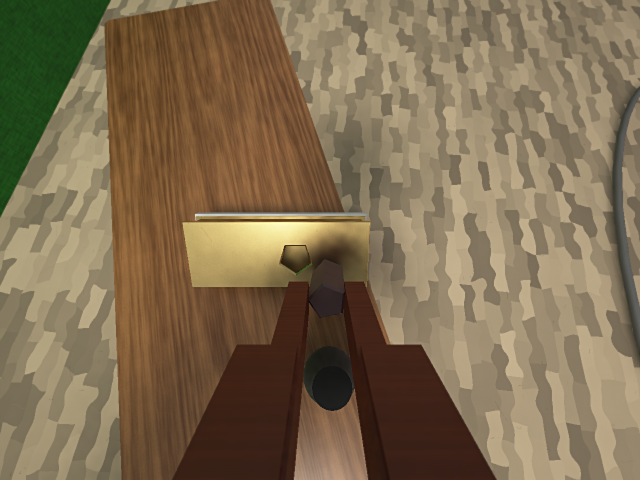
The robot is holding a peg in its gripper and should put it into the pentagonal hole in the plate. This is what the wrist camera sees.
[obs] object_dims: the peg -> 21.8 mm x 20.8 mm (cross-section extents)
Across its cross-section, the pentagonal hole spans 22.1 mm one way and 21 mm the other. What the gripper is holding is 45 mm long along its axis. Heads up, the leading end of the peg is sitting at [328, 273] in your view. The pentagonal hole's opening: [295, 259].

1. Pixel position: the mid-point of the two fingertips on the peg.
[326, 296]
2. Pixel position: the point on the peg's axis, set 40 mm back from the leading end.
[327, 298]
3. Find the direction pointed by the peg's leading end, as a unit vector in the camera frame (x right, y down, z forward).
[0.04, -0.26, 0.96]
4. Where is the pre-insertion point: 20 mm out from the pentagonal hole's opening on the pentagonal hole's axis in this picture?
[292, 269]
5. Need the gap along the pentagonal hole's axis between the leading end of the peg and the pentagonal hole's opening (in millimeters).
2.6 mm
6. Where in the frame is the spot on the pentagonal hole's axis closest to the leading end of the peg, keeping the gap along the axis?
[295, 260]
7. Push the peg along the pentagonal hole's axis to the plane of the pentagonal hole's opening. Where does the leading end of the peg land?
[328, 271]
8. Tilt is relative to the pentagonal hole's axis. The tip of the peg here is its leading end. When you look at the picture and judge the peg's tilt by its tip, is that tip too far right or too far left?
The tip is too far right.
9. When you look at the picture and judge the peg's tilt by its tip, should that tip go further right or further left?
The tip should go further left.
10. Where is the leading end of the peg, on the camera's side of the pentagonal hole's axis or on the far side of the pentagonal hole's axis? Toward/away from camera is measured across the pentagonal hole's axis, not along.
far side
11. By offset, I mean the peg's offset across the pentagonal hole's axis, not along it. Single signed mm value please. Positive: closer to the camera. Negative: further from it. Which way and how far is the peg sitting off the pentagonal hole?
-7.4
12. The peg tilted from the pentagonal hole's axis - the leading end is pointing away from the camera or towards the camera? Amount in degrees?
away, 1°
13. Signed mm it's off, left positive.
-24.6 mm
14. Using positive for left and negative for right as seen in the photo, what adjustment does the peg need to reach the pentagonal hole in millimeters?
+24.6 mm
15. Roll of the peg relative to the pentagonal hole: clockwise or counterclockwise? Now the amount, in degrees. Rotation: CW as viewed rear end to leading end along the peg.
clockwise, 22°
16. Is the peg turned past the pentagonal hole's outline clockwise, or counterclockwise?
clockwise
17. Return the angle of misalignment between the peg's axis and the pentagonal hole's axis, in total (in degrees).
3°
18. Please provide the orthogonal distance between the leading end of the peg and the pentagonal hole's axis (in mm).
25.6 mm
